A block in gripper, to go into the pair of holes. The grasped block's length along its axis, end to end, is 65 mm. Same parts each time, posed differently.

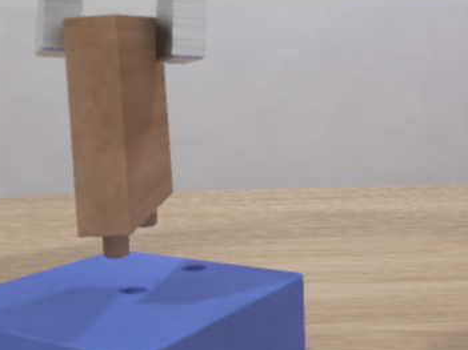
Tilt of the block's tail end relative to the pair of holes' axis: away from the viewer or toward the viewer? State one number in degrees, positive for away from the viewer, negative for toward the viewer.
-4.4

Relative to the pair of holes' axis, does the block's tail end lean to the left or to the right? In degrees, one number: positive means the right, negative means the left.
-3.4

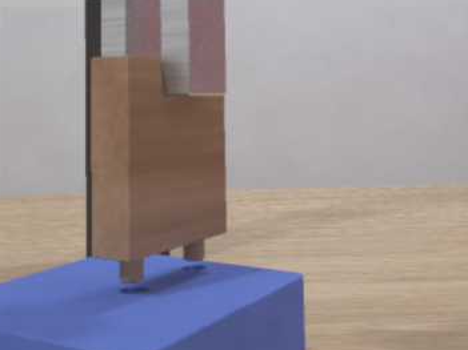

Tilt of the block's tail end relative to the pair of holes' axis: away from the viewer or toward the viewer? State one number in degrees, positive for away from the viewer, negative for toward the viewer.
0.0

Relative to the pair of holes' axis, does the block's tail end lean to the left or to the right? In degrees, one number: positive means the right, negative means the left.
0.0

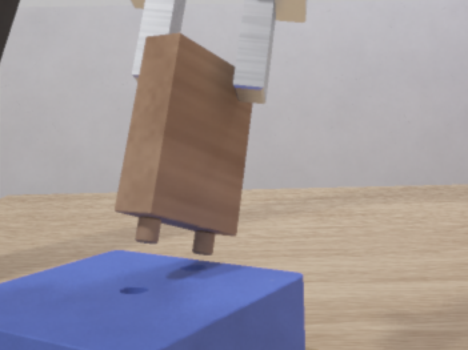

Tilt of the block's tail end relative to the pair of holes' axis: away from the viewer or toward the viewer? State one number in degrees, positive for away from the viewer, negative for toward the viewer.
14.6

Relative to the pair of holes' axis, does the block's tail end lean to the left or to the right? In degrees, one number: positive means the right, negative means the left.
9.8

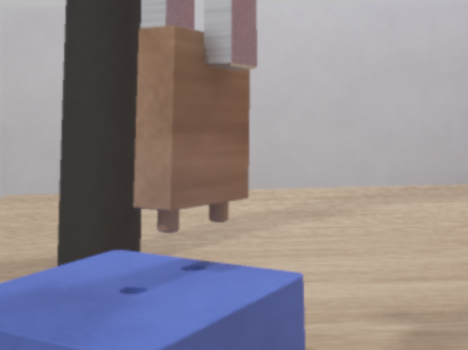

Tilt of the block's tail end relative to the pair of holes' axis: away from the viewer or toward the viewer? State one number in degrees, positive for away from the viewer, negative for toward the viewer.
2.1

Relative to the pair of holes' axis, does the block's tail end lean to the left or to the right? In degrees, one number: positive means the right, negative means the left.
2.1

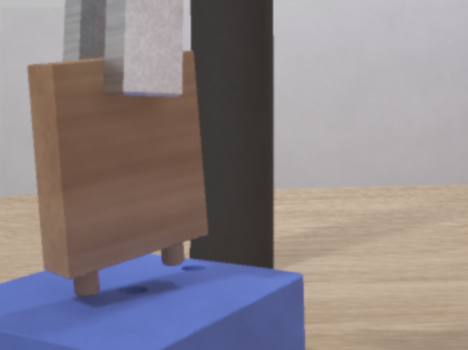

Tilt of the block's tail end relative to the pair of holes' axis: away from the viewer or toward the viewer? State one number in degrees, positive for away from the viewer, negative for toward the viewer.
-4.4

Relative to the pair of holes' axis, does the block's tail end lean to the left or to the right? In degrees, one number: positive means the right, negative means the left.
-4.0

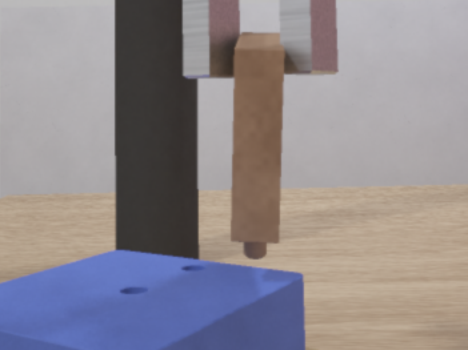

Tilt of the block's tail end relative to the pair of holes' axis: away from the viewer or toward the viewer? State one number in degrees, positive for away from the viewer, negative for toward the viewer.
-10.9

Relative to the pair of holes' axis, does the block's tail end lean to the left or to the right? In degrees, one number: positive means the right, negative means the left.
1.9

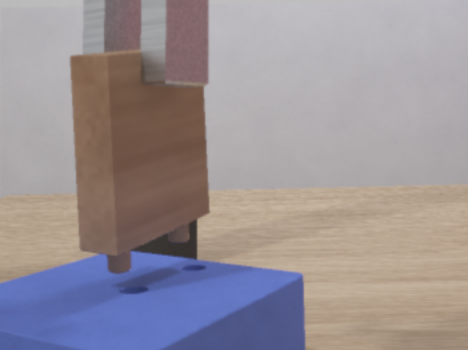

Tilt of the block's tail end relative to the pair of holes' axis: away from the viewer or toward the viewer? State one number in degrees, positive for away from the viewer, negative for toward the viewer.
-5.8

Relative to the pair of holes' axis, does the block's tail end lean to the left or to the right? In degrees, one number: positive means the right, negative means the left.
-2.1

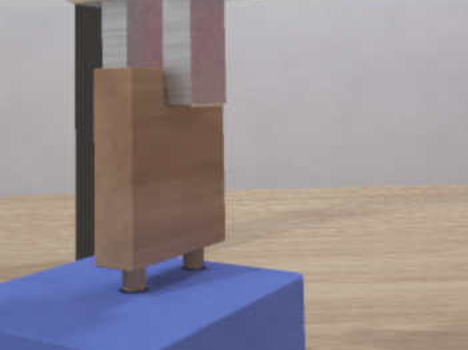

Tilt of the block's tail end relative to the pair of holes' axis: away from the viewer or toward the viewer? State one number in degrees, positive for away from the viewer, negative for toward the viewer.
0.0

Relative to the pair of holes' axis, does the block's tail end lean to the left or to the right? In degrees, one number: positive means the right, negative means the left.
0.0
